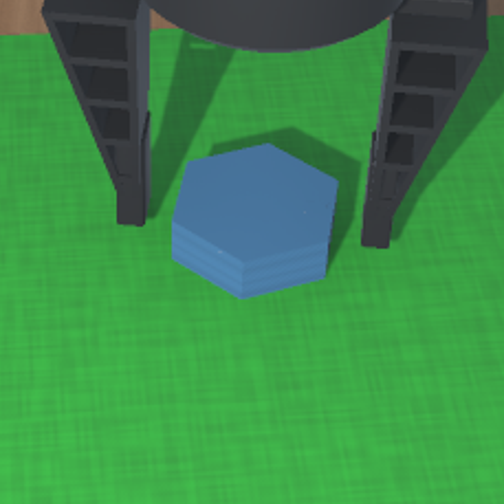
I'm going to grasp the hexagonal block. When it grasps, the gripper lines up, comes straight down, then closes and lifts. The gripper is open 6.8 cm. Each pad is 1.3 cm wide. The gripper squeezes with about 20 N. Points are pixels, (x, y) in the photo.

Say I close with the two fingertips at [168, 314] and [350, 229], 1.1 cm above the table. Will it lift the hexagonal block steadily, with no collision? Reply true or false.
false
